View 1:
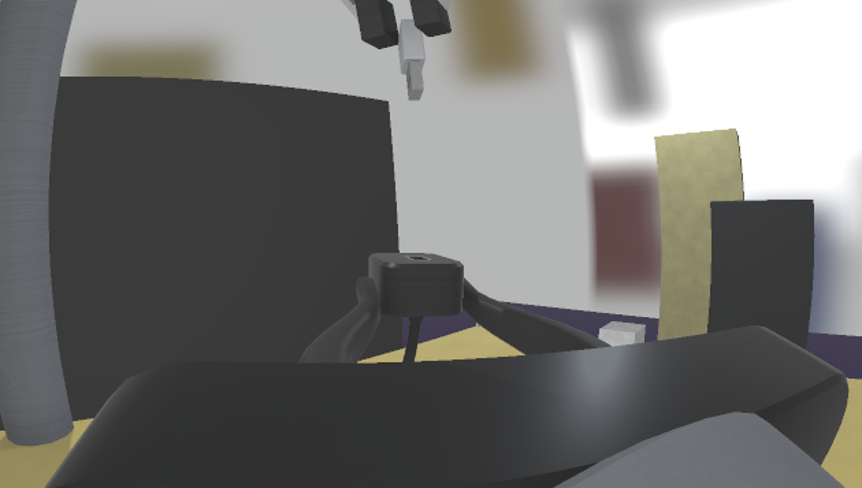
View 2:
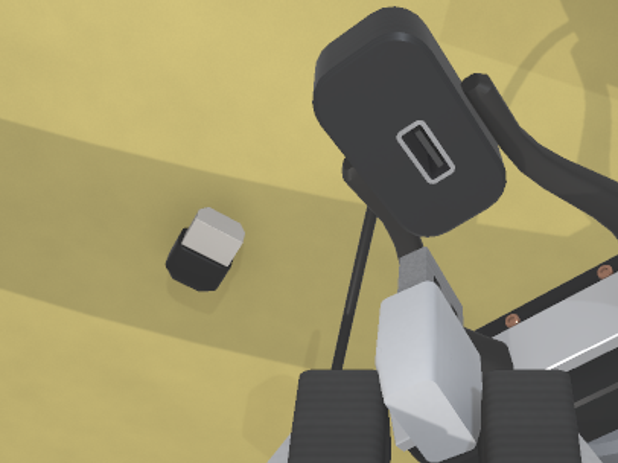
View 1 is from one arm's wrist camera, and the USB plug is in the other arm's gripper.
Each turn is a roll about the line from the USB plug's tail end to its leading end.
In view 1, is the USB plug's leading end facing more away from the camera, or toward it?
Toward

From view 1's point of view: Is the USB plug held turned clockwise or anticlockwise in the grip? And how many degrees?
Clockwise, 27°

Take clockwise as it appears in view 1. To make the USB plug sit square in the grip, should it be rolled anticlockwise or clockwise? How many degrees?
Anticlockwise, 27°

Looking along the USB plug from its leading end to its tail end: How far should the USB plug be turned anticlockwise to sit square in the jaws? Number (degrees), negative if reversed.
27
